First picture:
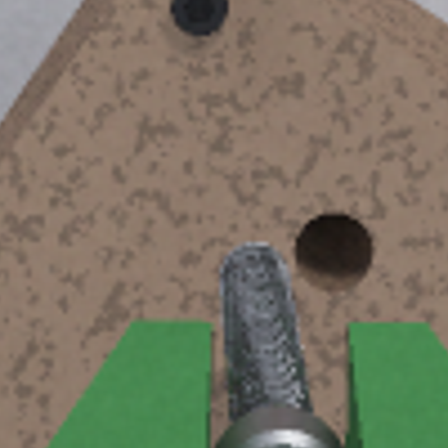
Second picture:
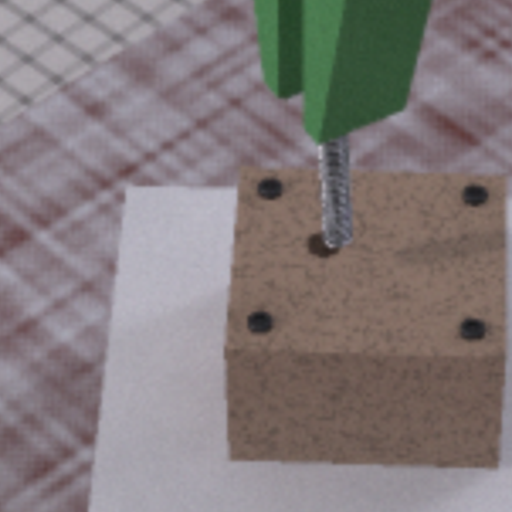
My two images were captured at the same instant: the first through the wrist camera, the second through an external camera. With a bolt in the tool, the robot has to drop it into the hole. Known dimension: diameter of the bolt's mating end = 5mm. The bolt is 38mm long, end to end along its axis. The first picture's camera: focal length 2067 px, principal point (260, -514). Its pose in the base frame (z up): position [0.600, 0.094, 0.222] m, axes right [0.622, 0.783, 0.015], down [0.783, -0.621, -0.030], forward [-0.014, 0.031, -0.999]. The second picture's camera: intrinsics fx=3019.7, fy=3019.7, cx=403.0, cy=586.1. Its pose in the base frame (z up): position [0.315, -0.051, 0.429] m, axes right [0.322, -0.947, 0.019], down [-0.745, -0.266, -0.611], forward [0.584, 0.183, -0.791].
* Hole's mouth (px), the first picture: (333, 252)
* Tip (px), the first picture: (254, 275)
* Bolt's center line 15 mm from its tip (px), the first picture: (263, 351)
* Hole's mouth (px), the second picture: (323, 244)
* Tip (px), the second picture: (338, 238)
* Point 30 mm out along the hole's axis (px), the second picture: (323, 111)
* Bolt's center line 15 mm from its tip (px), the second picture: (334, 171)
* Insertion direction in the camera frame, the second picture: [-0.02, 0.61, 0.79]
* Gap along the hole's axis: 0.72 cm
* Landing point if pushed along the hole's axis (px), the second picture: (338, 268)
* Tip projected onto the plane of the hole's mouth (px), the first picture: (253, 240)
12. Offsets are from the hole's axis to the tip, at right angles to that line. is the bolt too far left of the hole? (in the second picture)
no
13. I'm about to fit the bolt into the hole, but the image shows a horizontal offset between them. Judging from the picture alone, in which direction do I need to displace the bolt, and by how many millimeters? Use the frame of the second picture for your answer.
Left, 2.4 mm.
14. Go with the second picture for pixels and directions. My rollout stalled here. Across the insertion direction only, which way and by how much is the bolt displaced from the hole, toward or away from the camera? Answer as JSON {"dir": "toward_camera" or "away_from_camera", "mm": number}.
{"dir": "toward_camera", "mm": 5.5}
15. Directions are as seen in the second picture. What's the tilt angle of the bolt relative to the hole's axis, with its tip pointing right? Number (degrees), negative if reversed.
+2.3
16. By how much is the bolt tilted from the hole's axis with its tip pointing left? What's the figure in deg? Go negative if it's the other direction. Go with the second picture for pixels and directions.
-2.3
